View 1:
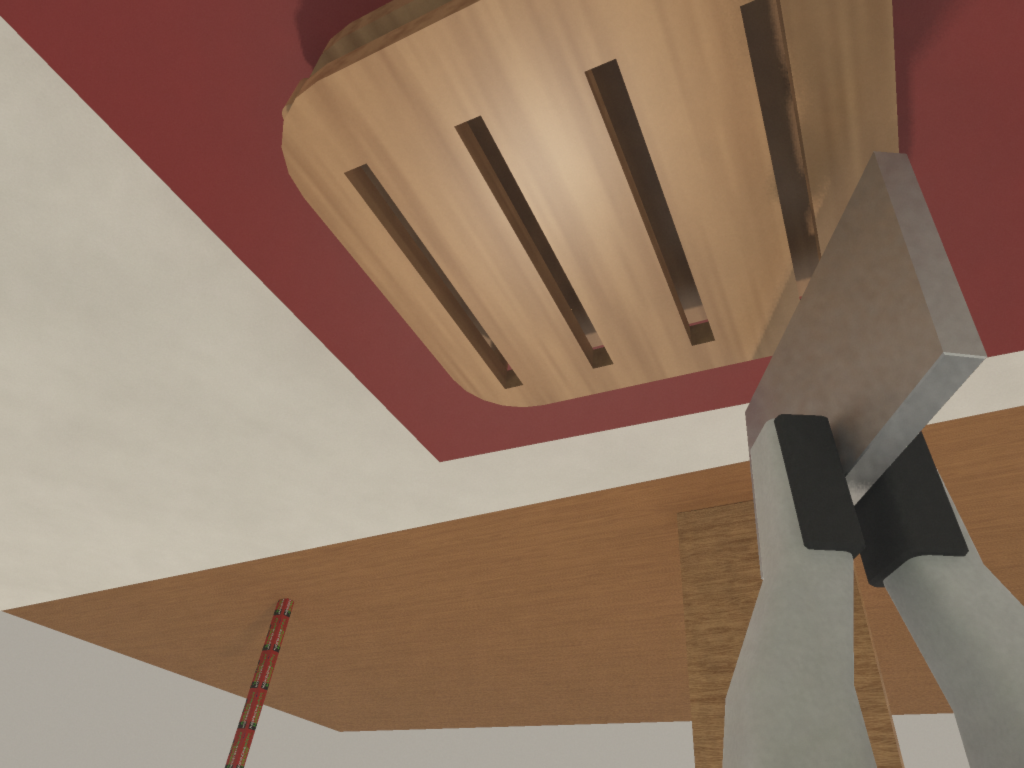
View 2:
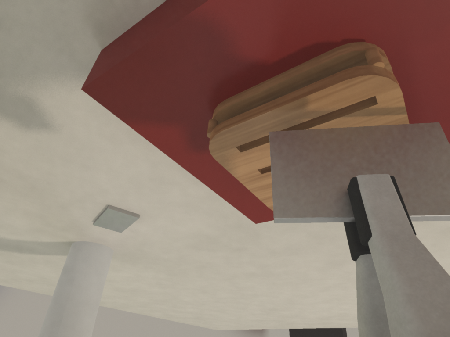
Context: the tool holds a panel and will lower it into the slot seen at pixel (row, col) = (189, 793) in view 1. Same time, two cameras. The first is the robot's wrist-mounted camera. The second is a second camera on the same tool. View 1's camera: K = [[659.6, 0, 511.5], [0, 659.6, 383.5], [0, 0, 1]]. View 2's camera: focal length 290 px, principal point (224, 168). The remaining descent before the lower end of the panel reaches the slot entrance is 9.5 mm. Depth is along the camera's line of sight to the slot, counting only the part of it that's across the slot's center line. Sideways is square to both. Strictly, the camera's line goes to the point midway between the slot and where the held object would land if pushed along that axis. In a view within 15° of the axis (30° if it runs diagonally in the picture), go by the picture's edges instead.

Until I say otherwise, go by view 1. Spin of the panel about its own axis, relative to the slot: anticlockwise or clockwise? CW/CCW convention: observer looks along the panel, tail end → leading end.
Clockwise

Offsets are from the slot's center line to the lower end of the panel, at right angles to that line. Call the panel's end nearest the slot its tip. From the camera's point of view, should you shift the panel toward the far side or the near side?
The near side

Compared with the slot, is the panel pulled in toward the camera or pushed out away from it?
Pushed out

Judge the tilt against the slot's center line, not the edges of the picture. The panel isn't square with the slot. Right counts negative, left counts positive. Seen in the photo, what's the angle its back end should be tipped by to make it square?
-3°

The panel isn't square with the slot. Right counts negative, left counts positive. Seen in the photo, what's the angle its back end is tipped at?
3°
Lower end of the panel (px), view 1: (808, 309)
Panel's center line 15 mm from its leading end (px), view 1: (820, 372)
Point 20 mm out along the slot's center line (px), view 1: (816, 265)
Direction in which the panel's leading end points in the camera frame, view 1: [0.14, -0.78, 0.61]
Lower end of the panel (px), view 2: (349, 130)
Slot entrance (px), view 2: (299, 127)
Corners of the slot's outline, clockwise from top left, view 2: (235, 147), (375, 95), (378, 104), (240, 152)
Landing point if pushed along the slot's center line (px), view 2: (345, 114)
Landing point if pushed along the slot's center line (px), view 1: (799, 275)
